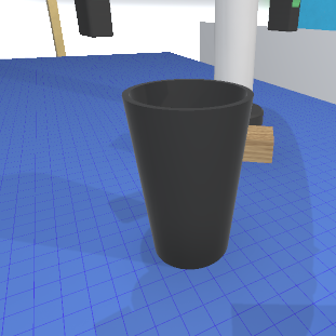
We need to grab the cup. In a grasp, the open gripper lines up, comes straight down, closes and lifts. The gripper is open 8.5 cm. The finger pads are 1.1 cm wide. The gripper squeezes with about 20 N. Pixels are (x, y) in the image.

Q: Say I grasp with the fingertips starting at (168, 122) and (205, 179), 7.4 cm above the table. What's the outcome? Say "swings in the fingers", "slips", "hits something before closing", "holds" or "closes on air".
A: holds
